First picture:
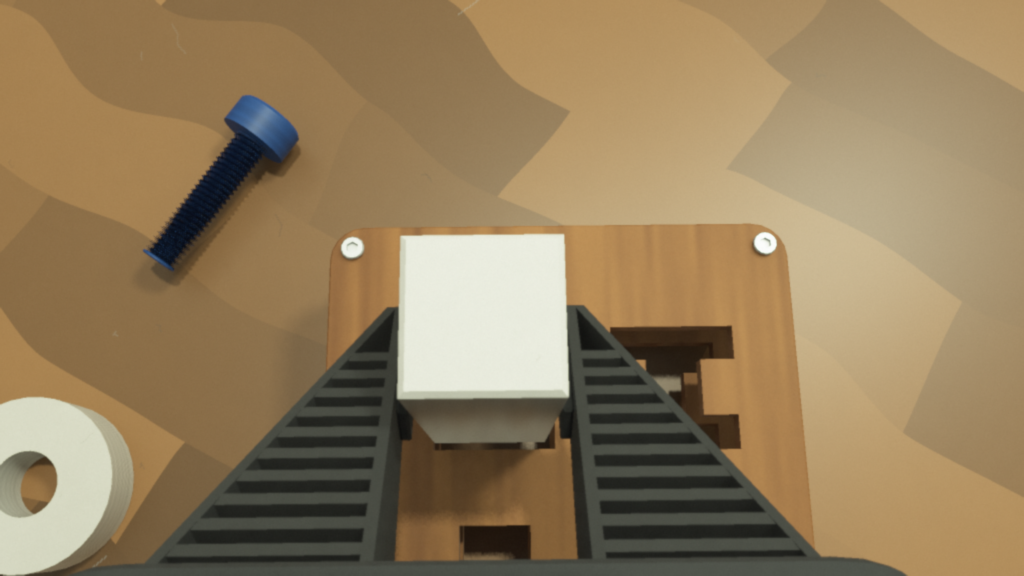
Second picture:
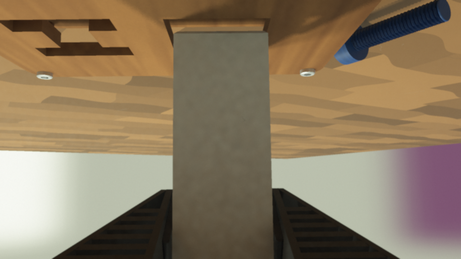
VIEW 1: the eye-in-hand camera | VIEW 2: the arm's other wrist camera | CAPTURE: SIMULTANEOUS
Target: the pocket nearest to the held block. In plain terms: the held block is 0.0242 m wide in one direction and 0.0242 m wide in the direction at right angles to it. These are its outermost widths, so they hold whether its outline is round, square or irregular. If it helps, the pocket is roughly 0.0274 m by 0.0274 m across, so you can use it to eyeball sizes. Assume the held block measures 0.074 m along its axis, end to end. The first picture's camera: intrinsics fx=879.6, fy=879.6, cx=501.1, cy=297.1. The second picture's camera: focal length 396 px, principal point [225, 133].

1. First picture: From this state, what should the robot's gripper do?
It's lined up and straight, so slide it straight in.
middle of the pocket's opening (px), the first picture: [493, 388]
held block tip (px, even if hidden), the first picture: [489, 388]
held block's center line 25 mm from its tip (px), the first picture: [487, 370]
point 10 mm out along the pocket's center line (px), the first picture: [493, 382]
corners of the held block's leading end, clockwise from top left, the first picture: [440, 340], [537, 339], [539, 438], [439, 439]
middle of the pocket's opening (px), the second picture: [217, 38]
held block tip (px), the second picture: [220, 46]
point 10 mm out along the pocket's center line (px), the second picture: [217, 72]
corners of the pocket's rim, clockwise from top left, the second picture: [162, 19], [270, 18], [260, 53], [175, 54]
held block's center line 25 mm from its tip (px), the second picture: [221, 132]
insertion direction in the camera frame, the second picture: [-0.01, -0.99, 0.13]
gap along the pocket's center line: 2.4 mm
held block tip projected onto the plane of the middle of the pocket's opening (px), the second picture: [220, 37]
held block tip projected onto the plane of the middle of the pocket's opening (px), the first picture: [489, 390]
